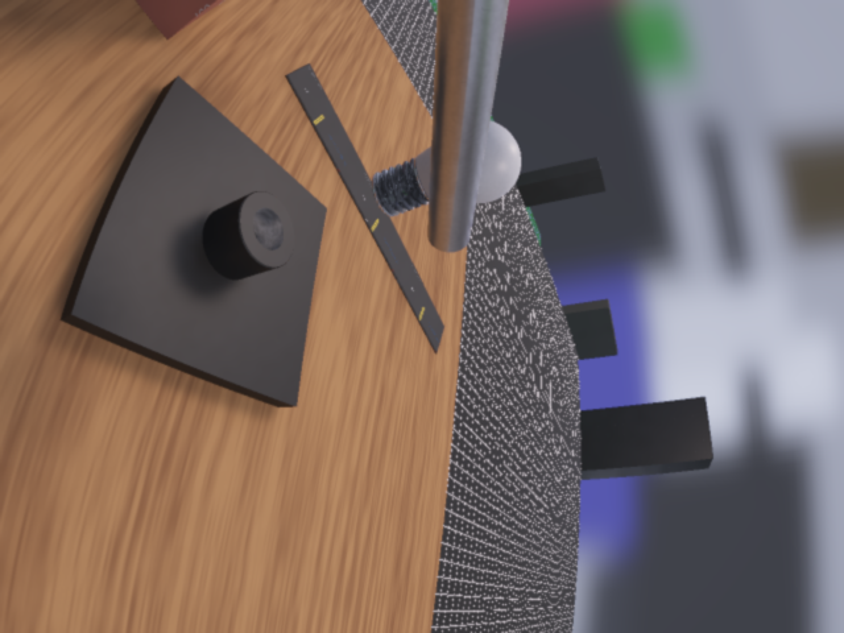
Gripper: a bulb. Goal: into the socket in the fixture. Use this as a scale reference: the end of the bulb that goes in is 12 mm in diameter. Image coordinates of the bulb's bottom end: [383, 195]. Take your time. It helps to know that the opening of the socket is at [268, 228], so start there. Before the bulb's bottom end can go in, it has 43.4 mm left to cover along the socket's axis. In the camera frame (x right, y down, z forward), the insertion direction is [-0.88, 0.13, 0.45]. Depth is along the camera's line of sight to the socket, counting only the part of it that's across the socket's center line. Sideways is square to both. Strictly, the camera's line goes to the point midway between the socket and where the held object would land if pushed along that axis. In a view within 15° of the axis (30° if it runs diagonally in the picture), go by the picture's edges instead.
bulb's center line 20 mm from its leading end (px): [458, 167]
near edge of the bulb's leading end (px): [374, 198]
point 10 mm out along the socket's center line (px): [293, 219]
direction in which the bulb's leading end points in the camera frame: [-0.89, 0.22, 0.41]
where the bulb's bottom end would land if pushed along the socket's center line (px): [257, 238]
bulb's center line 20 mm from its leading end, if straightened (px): [459, 173]
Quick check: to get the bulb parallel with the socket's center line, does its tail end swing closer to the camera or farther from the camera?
closer
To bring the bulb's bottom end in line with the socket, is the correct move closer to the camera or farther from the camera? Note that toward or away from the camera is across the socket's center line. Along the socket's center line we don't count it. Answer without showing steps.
farther
